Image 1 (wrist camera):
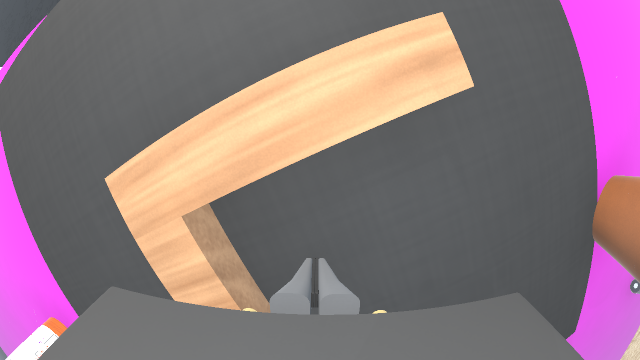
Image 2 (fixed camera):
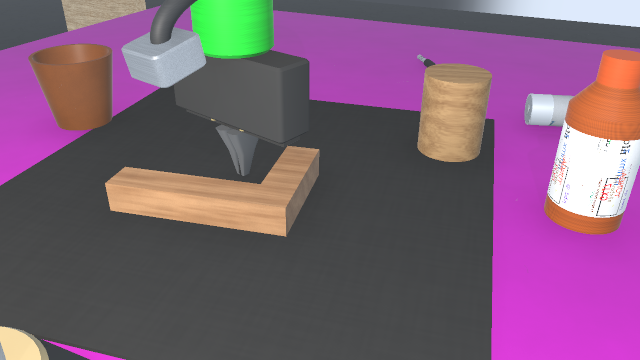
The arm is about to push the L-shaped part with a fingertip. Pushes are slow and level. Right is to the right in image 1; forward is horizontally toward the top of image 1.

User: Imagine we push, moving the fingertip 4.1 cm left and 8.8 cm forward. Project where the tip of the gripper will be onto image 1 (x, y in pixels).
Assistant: [215, 60]

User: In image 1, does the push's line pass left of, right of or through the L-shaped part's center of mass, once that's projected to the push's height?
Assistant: Right of it

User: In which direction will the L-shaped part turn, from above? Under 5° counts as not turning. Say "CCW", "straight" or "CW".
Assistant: CCW
